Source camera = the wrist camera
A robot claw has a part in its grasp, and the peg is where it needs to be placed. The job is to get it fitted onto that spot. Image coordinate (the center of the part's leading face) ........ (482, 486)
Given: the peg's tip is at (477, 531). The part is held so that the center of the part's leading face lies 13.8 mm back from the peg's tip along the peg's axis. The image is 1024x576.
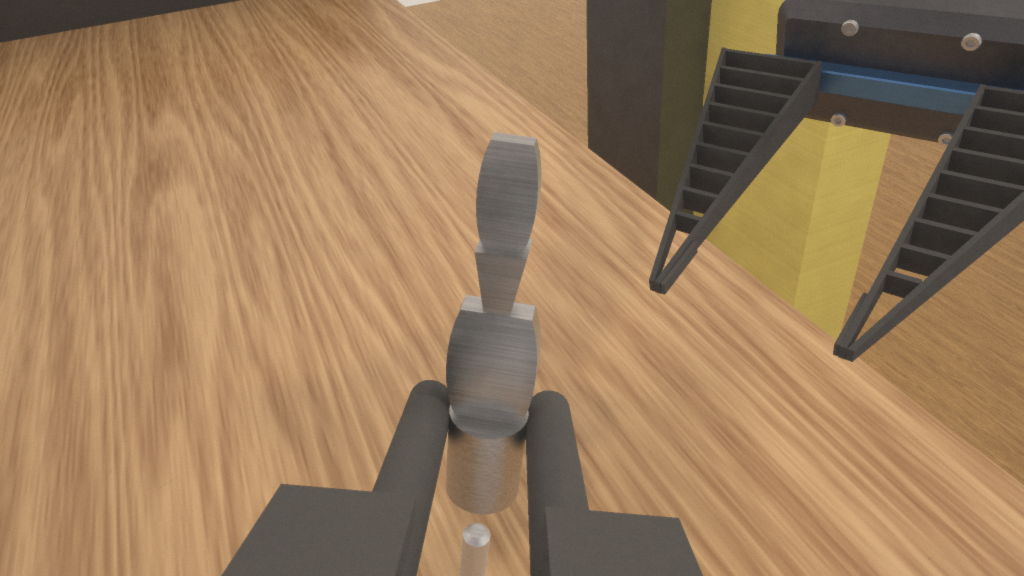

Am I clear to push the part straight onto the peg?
Not yet. Swing the part's back end 5.4° towards the camera, pivoting on its leading end. Shift the part 2 mm towards the camera. Then slide it straight on.
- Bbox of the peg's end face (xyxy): [469, 524, 485, 538]
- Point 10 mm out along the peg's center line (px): (479, 505)
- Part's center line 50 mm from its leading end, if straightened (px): (501, 318)
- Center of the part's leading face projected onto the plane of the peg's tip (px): (478, 522)
